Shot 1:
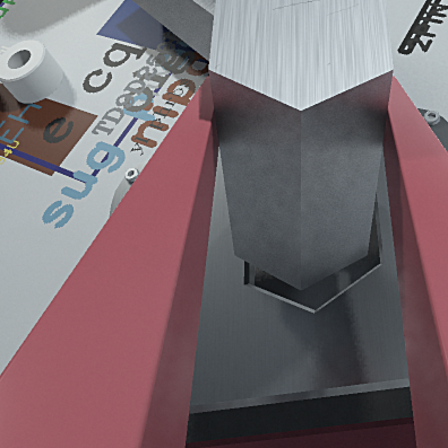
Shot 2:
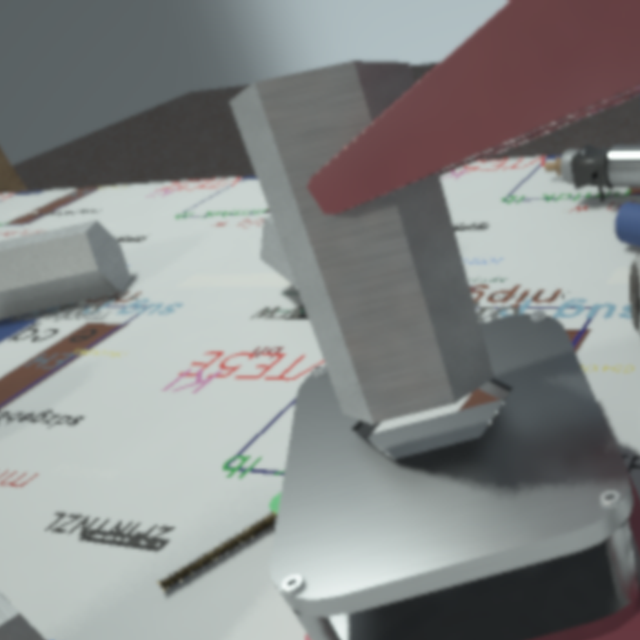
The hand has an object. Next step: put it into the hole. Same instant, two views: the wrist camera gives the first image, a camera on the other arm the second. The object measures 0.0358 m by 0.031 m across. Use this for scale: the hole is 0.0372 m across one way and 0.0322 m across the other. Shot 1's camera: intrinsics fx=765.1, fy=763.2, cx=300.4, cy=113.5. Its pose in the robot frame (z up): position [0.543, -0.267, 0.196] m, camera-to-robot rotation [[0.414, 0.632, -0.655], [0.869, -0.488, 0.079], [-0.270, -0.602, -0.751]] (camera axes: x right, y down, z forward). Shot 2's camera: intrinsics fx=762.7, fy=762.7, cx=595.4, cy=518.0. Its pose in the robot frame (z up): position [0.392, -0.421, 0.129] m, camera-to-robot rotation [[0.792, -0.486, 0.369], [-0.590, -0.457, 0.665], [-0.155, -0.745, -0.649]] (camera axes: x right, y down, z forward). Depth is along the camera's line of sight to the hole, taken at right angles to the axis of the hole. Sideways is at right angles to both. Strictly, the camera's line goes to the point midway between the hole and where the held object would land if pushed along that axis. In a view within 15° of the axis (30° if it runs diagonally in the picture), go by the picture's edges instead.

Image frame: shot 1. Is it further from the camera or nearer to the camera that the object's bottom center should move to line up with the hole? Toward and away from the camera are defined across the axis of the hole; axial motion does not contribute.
nearer
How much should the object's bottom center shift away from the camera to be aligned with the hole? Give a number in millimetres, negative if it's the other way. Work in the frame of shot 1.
-2.1
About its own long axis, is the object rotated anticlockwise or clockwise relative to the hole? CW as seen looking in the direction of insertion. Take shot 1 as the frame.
clockwise
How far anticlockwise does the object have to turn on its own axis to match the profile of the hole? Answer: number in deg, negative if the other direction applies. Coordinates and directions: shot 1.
1.6
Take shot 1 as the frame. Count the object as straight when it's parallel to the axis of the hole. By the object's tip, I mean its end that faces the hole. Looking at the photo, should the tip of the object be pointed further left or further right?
It should be pointed further right.
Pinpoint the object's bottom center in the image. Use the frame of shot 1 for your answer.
[300, 222]
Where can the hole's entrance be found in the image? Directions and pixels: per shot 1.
[311, 237]
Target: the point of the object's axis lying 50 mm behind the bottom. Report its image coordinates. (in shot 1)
[300, 86]
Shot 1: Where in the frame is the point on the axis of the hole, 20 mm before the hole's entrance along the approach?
[288, 194]
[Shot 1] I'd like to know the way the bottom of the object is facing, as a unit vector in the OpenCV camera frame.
[0.00, 0.63, 0.78]
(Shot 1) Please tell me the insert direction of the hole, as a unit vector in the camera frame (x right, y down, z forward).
[0.27, 0.60, 0.75]
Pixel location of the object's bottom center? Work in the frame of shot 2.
[419, 395]
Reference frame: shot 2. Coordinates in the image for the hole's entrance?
[432, 408]
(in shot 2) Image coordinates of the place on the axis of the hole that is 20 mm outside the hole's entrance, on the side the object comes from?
[405, 332]
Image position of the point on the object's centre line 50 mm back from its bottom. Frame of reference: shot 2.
[345, 162]
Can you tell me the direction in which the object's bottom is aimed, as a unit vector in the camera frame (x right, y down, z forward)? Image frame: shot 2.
[0.20, 0.88, 0.42]
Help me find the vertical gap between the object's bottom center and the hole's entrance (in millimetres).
4.8 mm
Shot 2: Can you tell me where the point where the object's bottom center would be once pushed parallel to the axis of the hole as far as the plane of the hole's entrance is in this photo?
[425, 412]
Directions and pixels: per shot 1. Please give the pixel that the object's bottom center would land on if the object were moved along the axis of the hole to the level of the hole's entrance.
[306, 231]
